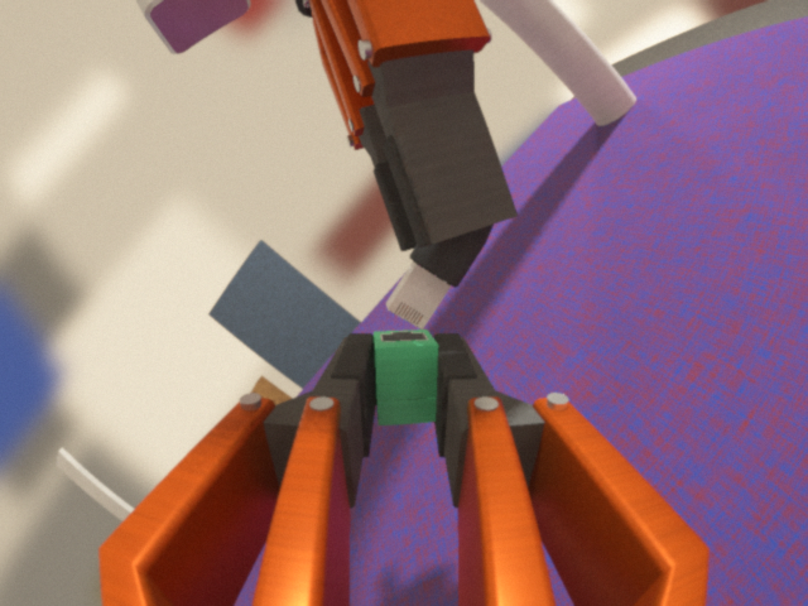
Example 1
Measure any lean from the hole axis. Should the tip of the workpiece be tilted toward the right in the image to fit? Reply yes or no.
yes
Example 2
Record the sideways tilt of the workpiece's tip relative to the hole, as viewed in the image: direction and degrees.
Left, 33°
